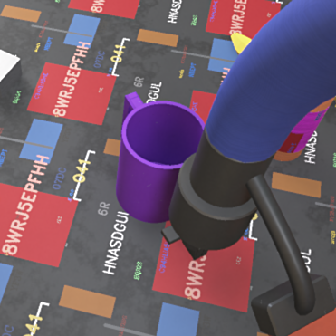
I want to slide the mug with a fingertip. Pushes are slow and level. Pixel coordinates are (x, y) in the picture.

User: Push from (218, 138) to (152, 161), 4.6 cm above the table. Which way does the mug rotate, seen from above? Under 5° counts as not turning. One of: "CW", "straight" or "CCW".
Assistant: straight
